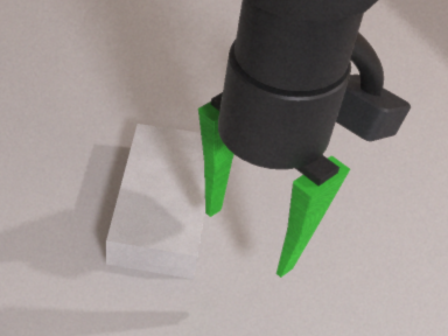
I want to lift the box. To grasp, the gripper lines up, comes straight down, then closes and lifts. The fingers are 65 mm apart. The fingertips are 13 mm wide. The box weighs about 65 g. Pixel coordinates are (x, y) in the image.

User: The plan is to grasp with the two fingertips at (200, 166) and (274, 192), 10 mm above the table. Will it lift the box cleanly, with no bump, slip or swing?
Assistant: No
